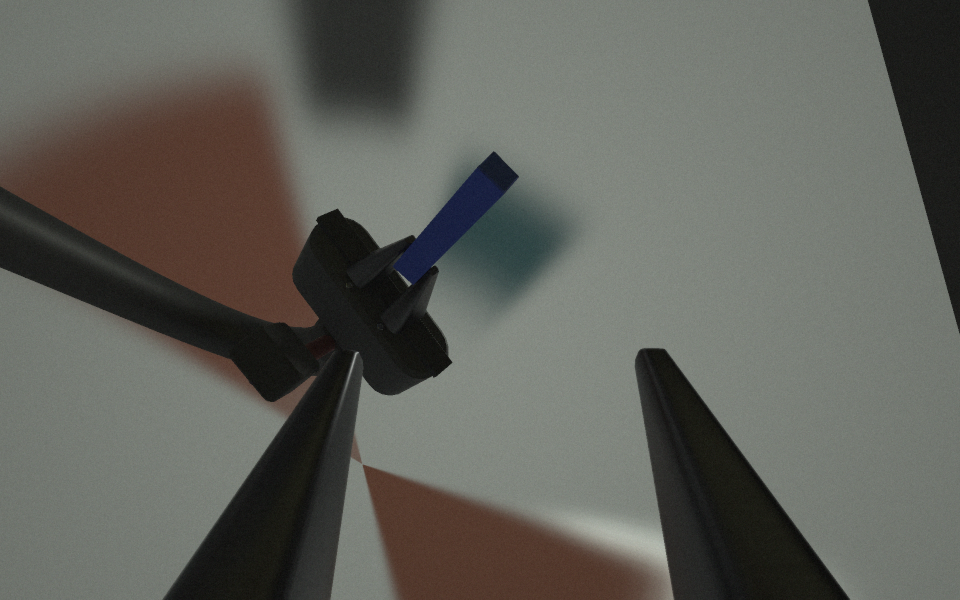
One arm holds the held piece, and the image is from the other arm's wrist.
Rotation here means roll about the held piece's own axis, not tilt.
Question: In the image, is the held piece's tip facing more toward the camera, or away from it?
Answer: toward
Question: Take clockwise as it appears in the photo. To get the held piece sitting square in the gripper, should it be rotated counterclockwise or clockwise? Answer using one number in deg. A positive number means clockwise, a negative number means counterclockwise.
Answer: +13
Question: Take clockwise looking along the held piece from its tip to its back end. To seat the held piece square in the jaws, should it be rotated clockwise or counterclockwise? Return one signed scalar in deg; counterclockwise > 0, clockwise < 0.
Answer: -13
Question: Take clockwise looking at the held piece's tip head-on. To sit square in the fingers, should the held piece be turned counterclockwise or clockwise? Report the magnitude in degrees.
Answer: 13° clockwise
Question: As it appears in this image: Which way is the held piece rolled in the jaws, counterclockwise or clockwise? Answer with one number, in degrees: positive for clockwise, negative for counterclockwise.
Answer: -13
